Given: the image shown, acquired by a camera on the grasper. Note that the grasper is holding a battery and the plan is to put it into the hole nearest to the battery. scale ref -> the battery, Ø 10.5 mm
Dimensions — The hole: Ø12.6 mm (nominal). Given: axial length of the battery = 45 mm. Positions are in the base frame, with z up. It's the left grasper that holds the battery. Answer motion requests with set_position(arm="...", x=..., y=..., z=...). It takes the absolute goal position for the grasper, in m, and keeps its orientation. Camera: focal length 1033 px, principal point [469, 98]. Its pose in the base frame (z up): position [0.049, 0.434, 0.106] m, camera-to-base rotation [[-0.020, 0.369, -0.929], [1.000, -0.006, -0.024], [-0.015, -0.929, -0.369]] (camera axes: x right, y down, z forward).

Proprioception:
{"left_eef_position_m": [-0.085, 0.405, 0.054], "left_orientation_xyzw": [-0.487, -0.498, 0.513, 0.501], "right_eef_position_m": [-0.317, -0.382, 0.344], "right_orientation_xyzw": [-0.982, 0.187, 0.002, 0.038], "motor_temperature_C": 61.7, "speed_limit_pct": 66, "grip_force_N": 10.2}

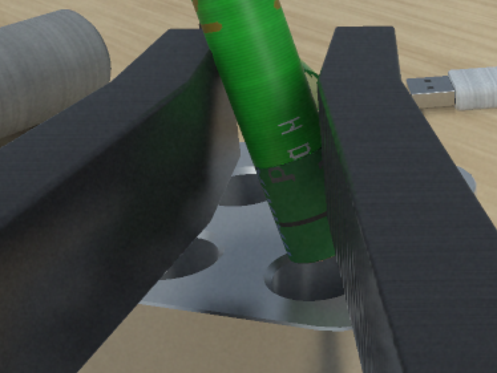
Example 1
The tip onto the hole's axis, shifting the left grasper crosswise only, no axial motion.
set_position(arm="left", x=-0.083, y=0.404, z=0.054)
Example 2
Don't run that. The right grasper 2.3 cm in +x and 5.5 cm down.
set_position(arm="right", x=-0.294, y=-0.382, z=0.289)
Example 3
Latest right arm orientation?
[-0.982, 0.187, 0.002, 0.038]
